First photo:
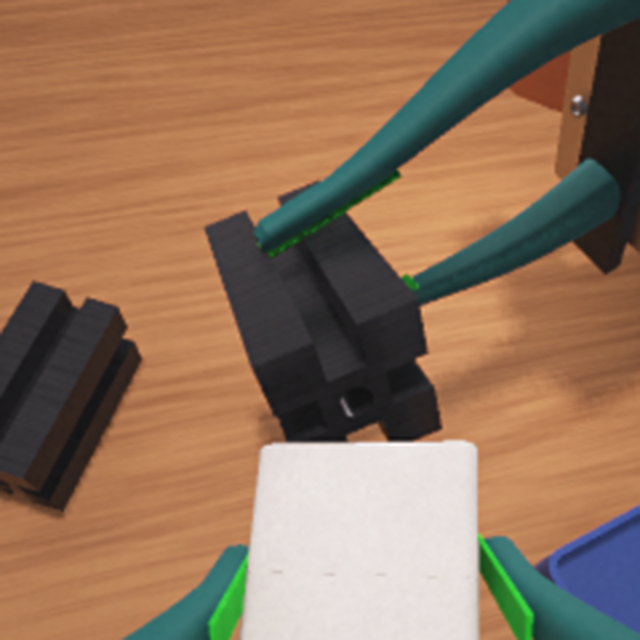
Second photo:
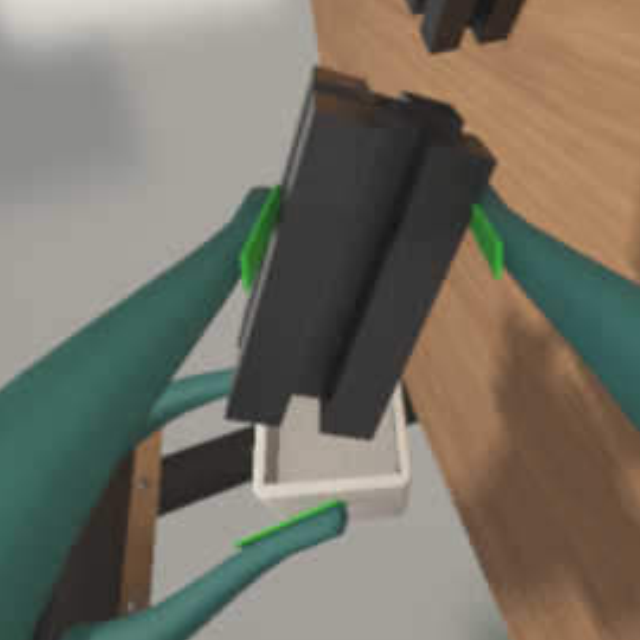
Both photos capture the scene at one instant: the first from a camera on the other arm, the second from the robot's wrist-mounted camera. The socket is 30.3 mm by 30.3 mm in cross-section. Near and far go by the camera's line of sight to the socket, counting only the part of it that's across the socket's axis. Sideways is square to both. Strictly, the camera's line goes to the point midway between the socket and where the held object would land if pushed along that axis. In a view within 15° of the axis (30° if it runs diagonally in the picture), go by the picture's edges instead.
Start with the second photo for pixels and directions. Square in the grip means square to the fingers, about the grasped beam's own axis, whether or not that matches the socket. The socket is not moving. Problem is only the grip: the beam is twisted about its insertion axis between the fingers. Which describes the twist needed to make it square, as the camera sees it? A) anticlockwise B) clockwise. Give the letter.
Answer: B
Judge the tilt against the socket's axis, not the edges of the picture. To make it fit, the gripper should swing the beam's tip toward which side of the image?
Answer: Right
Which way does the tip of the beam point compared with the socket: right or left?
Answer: Left
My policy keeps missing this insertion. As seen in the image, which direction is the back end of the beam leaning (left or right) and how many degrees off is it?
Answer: Right, 28 degrees
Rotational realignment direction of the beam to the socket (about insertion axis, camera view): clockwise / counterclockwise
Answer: counterclockwise
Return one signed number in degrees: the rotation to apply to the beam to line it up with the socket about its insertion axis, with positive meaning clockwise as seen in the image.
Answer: -2
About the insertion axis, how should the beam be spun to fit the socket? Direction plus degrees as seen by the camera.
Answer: CCW 2°
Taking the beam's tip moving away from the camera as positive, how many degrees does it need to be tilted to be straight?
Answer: 18°
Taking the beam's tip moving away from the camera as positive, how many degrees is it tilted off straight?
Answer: -18°
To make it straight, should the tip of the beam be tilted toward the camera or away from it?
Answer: The tip should be tilted 18° away from the camera.
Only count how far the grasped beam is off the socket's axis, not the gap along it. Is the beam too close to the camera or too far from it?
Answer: Too far
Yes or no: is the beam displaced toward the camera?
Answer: No
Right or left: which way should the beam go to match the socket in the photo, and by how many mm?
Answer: Right, 3.8 mm
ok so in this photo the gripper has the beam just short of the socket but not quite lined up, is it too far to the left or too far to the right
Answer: too far to the left
